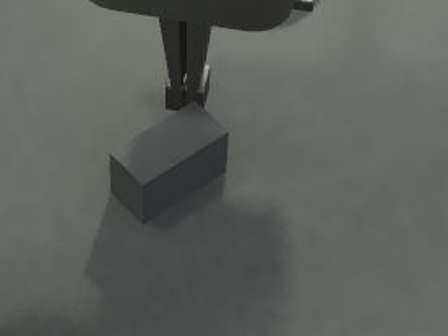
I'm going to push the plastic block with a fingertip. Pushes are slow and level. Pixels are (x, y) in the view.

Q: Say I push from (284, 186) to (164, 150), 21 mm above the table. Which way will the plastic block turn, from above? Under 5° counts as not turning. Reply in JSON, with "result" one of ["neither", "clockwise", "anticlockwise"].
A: {"result": "anticlockwise"}
